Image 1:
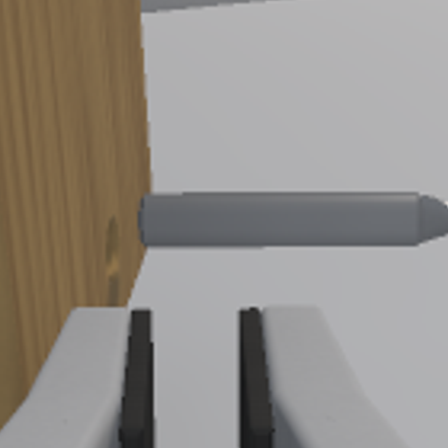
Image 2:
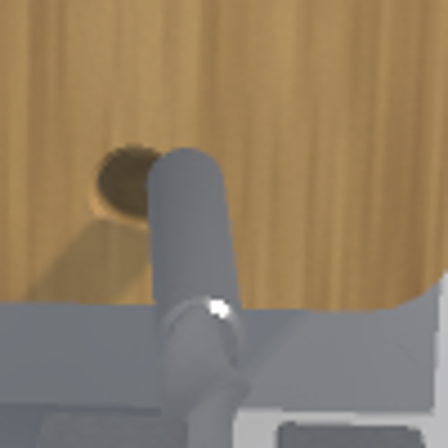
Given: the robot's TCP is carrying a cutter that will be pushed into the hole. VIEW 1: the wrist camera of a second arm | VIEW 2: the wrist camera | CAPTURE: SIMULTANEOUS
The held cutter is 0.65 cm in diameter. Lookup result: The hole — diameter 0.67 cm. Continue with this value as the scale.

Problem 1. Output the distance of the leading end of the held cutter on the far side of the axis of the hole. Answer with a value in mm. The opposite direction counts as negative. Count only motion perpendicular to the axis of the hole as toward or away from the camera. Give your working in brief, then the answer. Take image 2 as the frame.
Image 2: leading end at [185, 181], hole at [135, 190]
Image 1: leading end at [141, 220], hole at [112, 250]
Let g be the gap along the axis, d the offset away from image 2's camera, and s the offset to the right in image 2
s ≈ 4.2 mm
In image 2 it looks -1.1 mm out along the axis: 0.35 g + 0.94 d - 0.02 s = -1.1
In image 1 it looks 3.3 mm out along the axis: 0.98 g + 0.08 d + 0.18 s = 3.3
Solving: g = 2.8 mm, d = -2.1 mm
So: -2.1

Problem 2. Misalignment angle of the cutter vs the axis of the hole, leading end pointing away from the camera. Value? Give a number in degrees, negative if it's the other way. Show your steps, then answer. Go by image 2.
If it were straight, the cutter would be seen about 20° from end-on
It's seen about 21° from end-on
Its back end leans 21 - 20 = 1° further from the camera, so its leading end points nearer to the camera
So: -1

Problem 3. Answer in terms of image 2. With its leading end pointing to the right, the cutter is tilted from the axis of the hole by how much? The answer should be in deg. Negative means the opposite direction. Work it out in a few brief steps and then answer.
Leading end at [185, 181]
30 mm back along its center line: [199, 326]
If it were straight, that would be at [181, 325]
The difference has a component of 17.8 px to the right
At about 13.75 px/mm, that's 17.8 / 13.75 = 1.3 mm
Its back end leans asin(1.3 / 30) = 2° that way, so its leading end points to the left
So: -2
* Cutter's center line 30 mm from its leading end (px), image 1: [395, 219]
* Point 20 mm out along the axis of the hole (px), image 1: [284, 253]
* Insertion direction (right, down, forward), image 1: [-0.99, -0.01, 0.13]
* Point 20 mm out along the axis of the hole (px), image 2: [128, 281]
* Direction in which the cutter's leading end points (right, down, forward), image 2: [-0.01, -0.32, 0.95]
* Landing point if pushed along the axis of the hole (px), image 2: [185, 170]
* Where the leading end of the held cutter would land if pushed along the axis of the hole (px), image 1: [118, 219]

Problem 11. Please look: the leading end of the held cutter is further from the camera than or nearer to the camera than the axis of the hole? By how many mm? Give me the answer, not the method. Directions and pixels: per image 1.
Further, 2.9 mm

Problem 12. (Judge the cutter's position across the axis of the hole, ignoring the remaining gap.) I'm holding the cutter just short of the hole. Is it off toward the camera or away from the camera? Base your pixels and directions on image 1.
It's off away from the camera.

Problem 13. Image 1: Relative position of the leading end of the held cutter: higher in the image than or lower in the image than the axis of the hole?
Higher

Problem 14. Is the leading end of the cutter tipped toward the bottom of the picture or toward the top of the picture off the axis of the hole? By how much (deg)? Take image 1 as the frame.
Down, 1°
